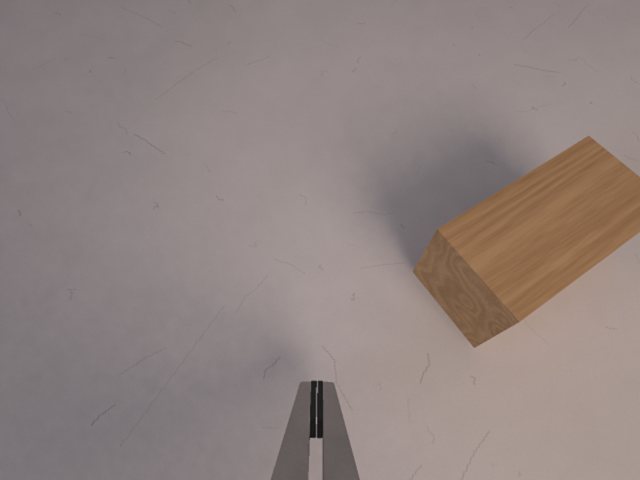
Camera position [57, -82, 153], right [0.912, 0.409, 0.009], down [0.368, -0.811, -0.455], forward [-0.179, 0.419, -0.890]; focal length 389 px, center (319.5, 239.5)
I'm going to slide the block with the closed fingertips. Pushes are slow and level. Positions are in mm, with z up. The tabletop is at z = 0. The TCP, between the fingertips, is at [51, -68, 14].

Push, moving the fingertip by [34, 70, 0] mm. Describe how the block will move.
It slides, and turns clockwise by about 10° (seen from above).
